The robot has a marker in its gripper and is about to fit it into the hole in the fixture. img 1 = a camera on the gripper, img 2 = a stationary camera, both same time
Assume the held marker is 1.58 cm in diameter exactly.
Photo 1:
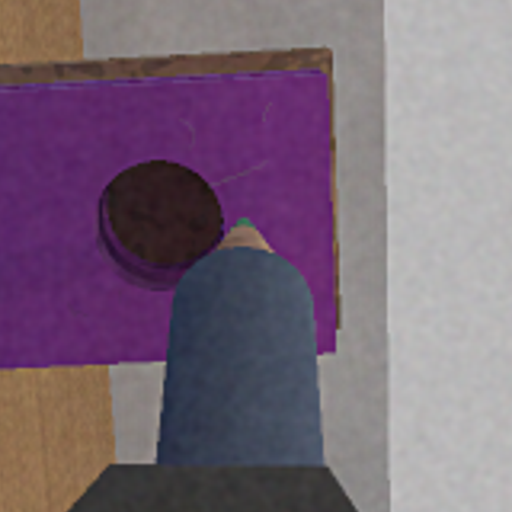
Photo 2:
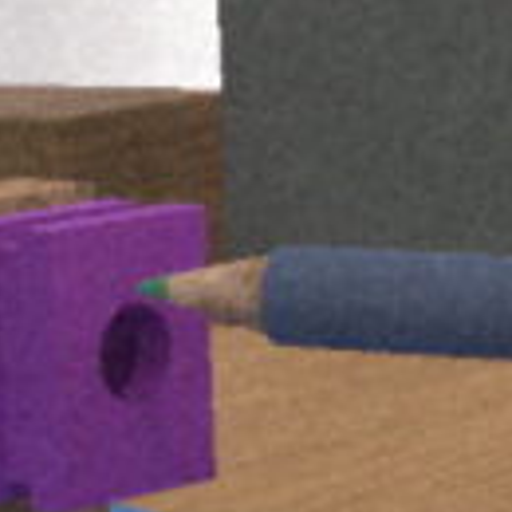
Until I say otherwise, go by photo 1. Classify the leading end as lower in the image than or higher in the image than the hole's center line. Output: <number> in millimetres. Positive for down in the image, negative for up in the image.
-1

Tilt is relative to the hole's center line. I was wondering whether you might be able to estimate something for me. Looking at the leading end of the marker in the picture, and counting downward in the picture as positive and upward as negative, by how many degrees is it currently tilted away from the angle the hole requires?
-15°

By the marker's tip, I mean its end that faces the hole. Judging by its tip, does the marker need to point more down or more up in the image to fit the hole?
down

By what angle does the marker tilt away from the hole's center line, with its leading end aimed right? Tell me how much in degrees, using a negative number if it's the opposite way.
1
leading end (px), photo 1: (243, 223)
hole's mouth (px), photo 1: (158, 226)
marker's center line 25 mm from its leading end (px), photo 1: (242, 310)
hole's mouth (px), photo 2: (135, 353)
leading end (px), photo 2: (139, 287)
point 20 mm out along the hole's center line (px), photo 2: (226, 362)
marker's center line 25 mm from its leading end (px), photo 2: (279, 295)
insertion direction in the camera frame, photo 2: [-0.67, -0.08, 0.74]
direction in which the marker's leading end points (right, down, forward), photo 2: [-0.84, -0.06, 0.54]
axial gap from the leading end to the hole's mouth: 2 mm
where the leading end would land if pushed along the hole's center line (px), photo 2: (132, 287)
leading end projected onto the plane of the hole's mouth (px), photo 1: (243, 222)
